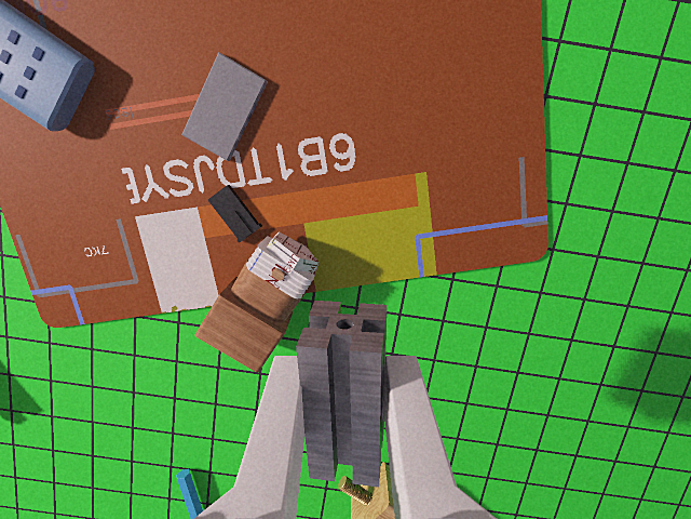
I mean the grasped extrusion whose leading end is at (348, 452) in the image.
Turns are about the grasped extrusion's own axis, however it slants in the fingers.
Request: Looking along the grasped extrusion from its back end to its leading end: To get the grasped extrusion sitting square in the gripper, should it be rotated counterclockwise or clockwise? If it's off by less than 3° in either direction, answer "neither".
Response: Counterclockwise
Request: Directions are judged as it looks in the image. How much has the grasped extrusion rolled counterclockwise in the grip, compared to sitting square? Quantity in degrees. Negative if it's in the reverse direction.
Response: -9
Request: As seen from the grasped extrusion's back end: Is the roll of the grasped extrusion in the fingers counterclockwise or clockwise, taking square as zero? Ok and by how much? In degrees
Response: Clockwise, 9°
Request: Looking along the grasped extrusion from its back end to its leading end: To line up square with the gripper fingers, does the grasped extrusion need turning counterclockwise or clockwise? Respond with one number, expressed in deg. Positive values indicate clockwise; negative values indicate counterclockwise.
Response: -9
